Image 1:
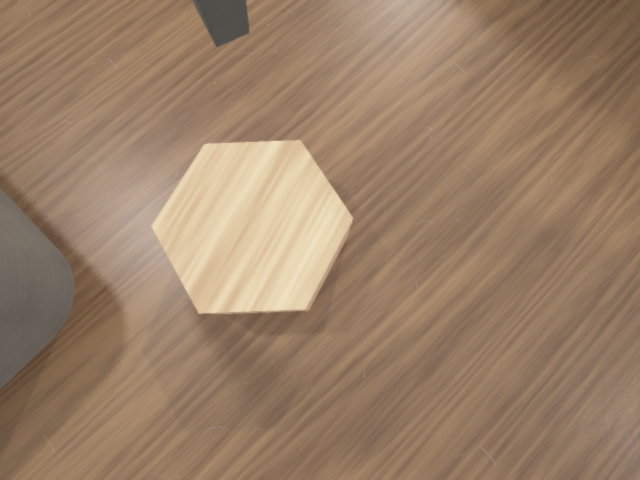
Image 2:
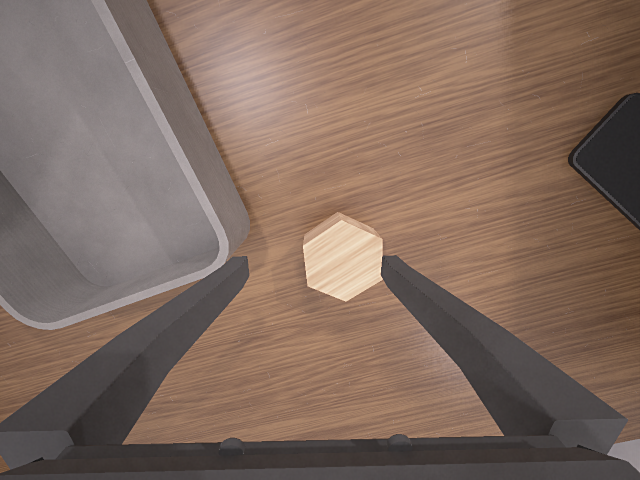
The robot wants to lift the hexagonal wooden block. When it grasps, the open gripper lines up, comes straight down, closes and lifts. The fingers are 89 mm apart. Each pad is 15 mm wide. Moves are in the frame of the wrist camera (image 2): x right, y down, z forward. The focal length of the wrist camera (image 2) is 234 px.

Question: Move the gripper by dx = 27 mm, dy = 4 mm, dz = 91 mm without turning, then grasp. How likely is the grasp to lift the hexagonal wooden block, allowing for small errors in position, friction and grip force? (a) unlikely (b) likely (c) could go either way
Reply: b

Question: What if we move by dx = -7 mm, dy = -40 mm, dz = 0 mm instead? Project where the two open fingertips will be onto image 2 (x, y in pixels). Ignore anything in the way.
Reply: (238, 206) and (371, 206)

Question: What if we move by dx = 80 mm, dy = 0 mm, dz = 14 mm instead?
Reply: (365, 264) and (486, 263)
